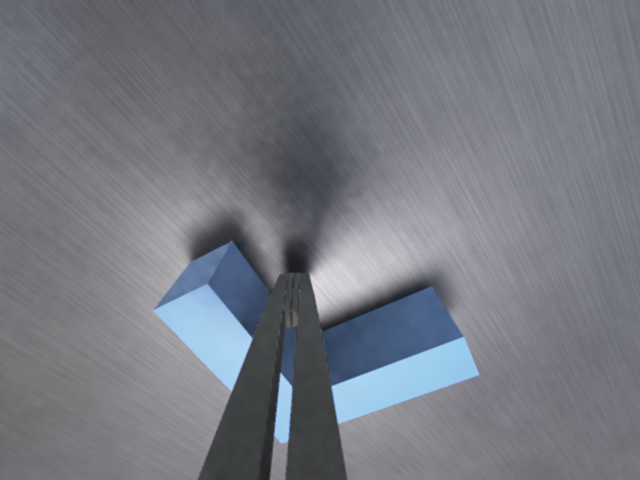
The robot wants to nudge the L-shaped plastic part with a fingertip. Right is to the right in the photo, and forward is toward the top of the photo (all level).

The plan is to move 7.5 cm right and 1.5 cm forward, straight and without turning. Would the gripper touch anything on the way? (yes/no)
no
